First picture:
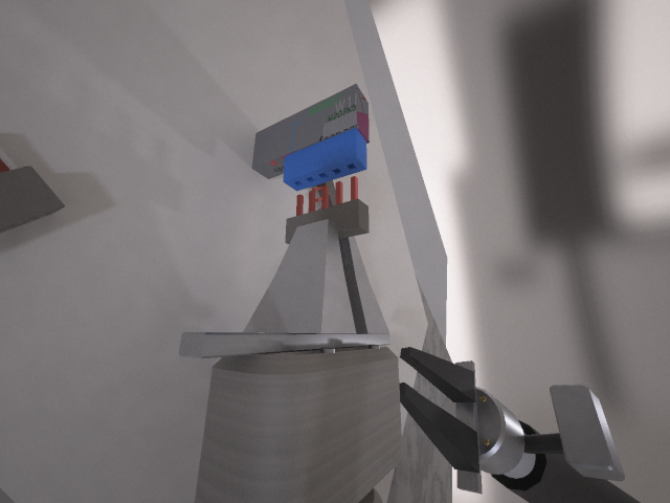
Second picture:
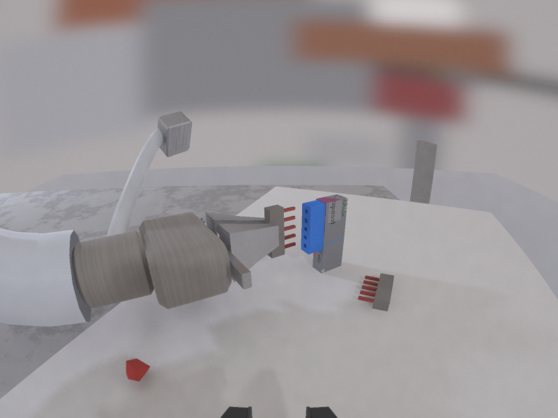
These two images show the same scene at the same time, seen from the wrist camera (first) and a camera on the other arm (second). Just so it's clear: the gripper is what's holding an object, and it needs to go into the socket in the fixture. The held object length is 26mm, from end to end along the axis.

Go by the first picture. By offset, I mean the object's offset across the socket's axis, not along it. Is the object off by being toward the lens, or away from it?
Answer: Toward the lens, 4.7 mm.
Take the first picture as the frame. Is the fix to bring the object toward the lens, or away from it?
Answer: Away from the lens, 4.7 mm.
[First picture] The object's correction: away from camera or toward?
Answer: Away from the camera.
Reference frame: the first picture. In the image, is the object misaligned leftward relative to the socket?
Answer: No
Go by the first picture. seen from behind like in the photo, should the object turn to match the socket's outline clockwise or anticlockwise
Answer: clockwise
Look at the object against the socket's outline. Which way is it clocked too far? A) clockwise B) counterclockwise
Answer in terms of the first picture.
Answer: B
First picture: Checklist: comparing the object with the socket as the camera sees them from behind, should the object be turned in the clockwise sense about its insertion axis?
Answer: Yes
